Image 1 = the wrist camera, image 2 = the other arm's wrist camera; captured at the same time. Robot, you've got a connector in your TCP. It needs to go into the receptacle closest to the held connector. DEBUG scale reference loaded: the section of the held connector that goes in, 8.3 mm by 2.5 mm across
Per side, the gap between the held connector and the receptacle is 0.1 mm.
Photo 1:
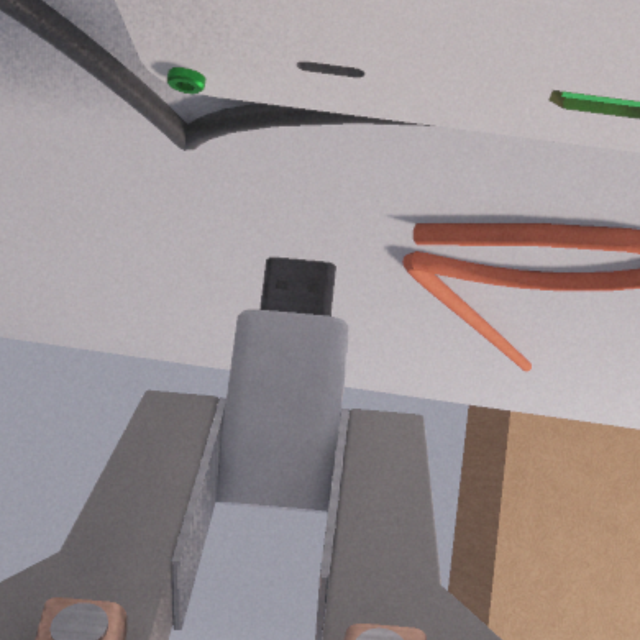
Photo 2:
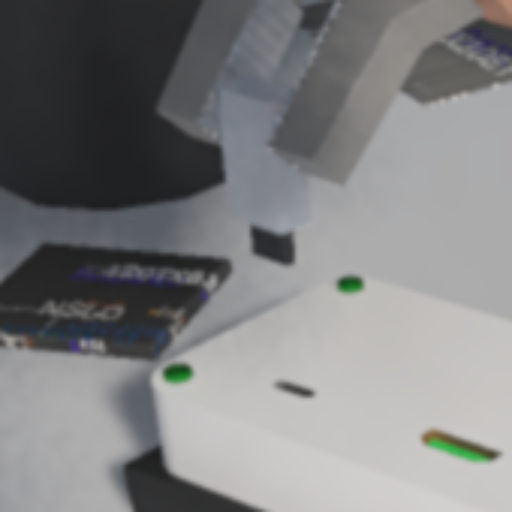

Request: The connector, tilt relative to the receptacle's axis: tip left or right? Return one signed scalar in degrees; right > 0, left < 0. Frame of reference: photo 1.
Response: -2
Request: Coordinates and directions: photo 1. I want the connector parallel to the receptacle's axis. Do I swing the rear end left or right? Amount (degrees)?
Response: 2° left
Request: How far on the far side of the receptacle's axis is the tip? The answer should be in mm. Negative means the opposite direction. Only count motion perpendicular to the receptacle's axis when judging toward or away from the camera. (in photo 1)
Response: +1
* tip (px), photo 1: [301, 261]
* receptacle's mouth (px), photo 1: [330, 69]
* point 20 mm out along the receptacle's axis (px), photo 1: [306, 223]
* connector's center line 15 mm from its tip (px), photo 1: [286, 388]
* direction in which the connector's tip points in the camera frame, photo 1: [0.08, -0.95, 0.29]
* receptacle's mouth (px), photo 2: [294, 389]
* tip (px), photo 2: [273, 258]
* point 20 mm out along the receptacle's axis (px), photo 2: [282, 280]
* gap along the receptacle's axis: 24 mm
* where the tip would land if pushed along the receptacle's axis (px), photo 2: [288, 392]
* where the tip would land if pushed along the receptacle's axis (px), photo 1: [330, 74]
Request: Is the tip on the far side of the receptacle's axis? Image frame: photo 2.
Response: no
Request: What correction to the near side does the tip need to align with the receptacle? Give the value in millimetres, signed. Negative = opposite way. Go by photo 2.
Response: -1
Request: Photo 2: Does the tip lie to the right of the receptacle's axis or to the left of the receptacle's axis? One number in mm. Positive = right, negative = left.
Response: -1
